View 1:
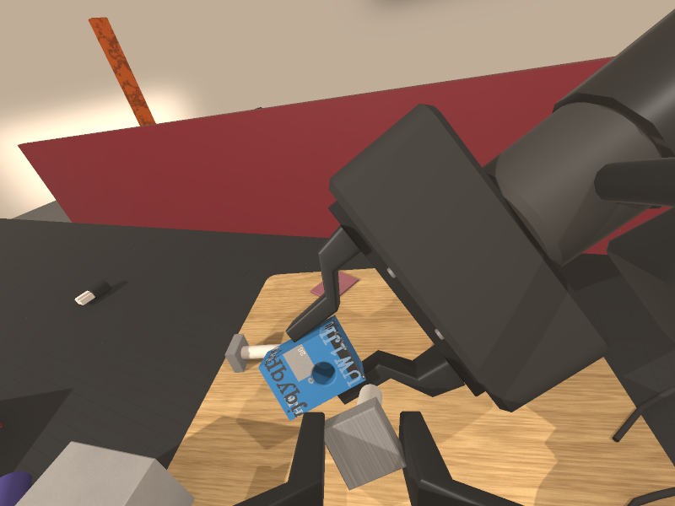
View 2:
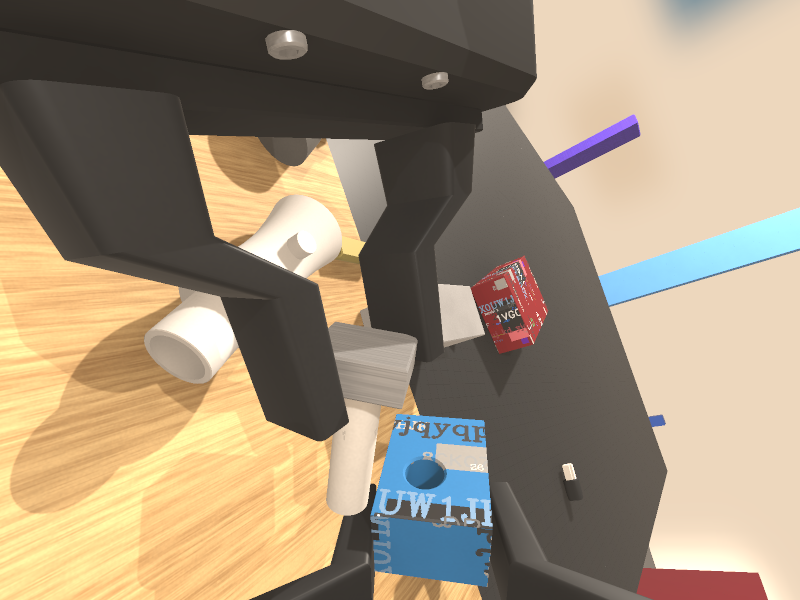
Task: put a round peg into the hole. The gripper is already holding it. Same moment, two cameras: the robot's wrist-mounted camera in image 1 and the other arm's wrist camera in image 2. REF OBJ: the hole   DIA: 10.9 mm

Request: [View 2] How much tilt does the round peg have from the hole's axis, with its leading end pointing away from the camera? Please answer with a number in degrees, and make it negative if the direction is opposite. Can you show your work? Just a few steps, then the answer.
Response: If it were straight, the round peg would be seen about 43° from end-on
It's seen about 48° from end-on
Its rear end leans 48 - 43 = 5° away from the camera, so its leading end points towards the camera
Answer: -5
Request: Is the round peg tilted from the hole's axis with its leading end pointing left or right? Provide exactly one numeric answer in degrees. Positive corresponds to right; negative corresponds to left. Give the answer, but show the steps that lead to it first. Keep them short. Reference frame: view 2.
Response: Leading end at (347, 499)
30 mm back along its center line: (360, 389)
If it were straight, that would be at (336, 396)
The difference has a component of 22.6 px right
At about 4.54 px/mm, that's 22.6 / 4.54 = 5.0 mm
Its rear end leans asin(5.0 / 30) = 10° that way, so its leading end points left
Answer: -10
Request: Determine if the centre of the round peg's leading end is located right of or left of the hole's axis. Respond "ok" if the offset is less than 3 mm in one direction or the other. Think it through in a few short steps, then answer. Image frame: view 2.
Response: Leading end at (347, 499), hole at (424, 471)
Gap along the axis ≈ 3.2 mm
Pushed straight in, it lands at (348, 508)
Its miss has a component of 77.9 px left
Scale that way ≈ 3.8 px/mm
Offset = 77.9 / 3.8 = 20.5 mm
Answer: Left
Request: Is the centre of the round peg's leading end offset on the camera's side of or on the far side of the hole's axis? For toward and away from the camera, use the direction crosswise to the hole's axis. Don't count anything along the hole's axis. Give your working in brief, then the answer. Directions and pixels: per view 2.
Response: View 2: leading end at (347, 499), hole at (424, 471)
View 1: leading end at (370, 395), hole at (323, 374)
Let g be the gap along the axis, d the offset away from view 2's camera, and s the offset to the right in view 2
s ≈ -20.5 mm
In view 2 it looks -6.7 mm out along the axis: 0.71 g + 0.7 d + 0.09 s = -6.7
In view 1 it looks 21.9 mm across the axis (right is positive): -0.7 d - 0.72 s = 21.9
Solving: g = 3.2 mm, d = -10.2 mm
Answer: Camera's side
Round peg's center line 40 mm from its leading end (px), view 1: (362, 447)
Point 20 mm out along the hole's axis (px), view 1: (322, 395)
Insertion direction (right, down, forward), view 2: [0.02, 0.93, 0.37]
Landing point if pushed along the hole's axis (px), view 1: (370, 392)
